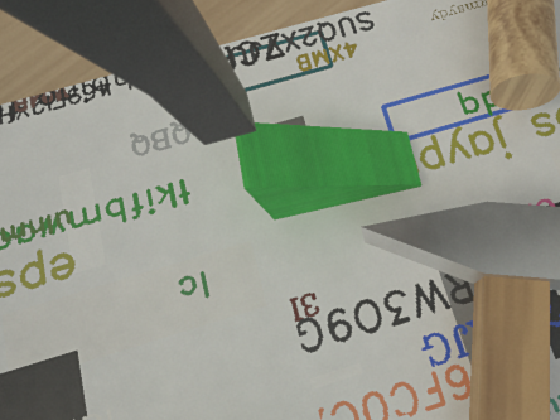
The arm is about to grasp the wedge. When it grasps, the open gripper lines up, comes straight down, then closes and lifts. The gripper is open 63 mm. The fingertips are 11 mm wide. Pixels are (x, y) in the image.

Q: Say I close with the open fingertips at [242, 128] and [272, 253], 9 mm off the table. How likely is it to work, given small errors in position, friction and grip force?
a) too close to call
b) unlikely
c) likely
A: a
